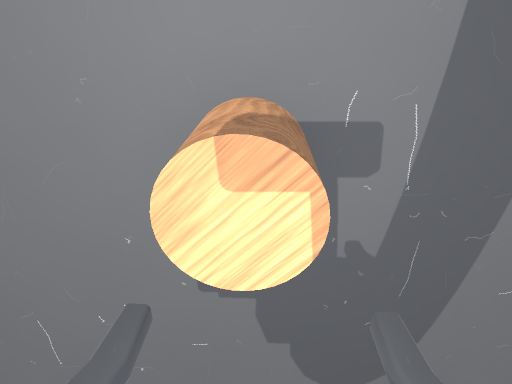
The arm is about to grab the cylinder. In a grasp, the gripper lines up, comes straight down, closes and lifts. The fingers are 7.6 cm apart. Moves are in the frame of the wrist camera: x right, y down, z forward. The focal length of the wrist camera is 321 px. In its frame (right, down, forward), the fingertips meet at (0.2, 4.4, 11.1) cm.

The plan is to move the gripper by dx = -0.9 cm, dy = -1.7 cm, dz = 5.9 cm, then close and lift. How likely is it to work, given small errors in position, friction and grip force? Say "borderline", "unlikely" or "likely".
unlikely
